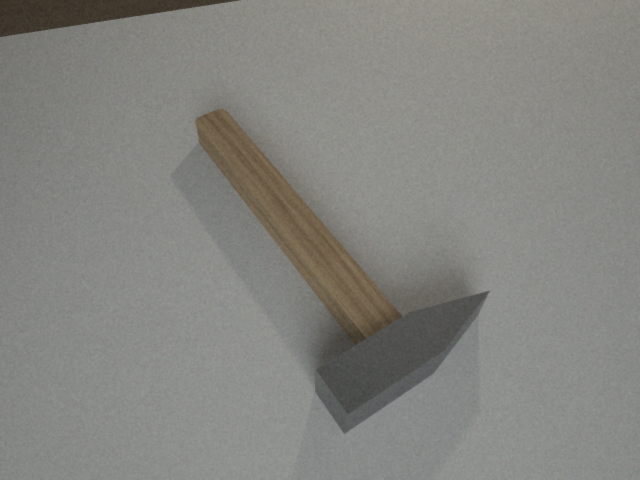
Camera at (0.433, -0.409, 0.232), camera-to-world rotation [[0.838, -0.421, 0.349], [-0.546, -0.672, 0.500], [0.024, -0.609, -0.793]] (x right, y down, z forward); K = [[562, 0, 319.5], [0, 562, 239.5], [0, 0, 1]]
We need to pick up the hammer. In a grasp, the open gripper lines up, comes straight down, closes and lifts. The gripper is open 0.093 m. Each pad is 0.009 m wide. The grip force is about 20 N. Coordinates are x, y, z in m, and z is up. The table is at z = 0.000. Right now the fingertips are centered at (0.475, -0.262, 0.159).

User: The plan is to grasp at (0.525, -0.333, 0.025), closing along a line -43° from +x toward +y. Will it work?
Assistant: No.
